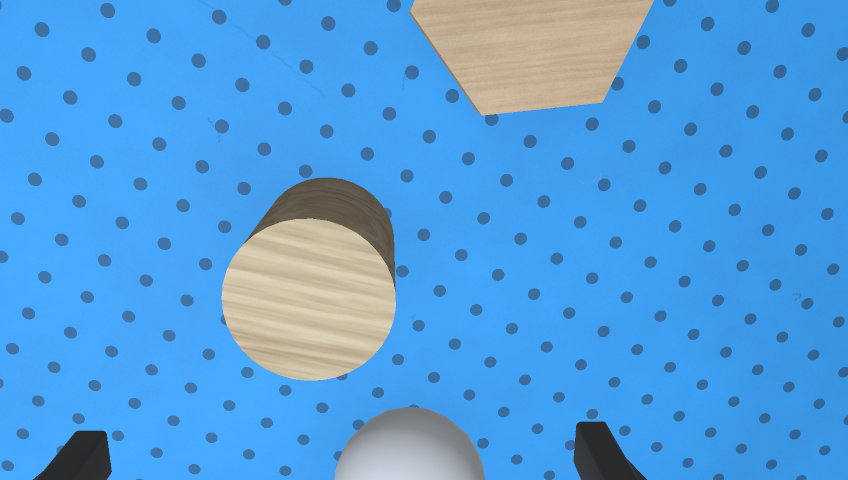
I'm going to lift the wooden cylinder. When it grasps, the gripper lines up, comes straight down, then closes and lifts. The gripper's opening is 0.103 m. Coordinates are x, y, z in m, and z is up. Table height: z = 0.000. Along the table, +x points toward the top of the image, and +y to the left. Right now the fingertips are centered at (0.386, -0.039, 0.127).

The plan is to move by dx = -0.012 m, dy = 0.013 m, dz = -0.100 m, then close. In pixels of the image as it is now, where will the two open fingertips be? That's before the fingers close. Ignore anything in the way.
(187, 324) and (467, 321)

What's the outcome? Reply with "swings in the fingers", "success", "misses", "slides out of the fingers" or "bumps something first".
slides out of the fingers

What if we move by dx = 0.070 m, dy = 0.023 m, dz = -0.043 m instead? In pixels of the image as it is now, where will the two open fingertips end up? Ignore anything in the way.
(48, 109) and (458, 112)

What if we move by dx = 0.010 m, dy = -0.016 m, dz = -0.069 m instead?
(244, 297) and (568, 294)
